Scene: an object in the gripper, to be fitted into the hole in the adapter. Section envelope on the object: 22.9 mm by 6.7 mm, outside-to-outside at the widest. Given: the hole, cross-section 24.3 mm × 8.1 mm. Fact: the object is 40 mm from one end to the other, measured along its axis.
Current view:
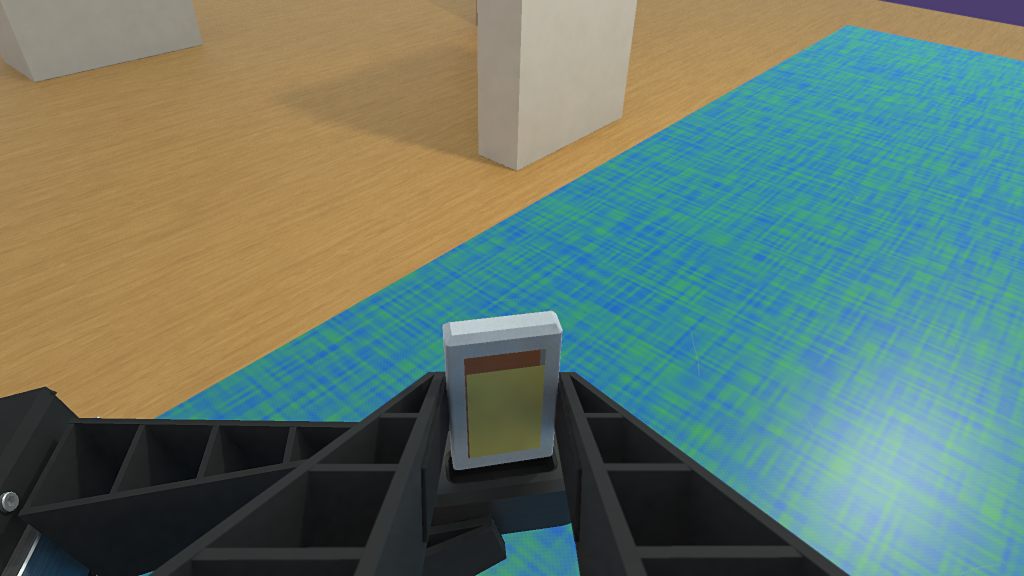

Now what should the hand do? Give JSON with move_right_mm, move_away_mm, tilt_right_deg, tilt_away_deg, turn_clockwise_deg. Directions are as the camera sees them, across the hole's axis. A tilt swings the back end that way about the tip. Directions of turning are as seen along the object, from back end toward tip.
{"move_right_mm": -0.1, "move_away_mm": -0.2, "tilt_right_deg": 0, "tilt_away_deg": 0, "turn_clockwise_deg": 2}
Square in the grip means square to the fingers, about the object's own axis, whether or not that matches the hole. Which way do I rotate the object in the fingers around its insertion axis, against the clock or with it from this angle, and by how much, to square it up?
With the clock, 10°
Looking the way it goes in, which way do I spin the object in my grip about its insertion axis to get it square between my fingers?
Clockwise
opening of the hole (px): (501, 460)
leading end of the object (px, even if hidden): (501, 455)
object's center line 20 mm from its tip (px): (502, 395)
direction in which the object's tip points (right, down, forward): [-0.02, 0.79, 0.61]
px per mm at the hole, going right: 4.3
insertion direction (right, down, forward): [-0.02, 0.79, 0.61]
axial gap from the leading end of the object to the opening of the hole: 1.7 mm
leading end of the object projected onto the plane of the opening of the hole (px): (501, 460)
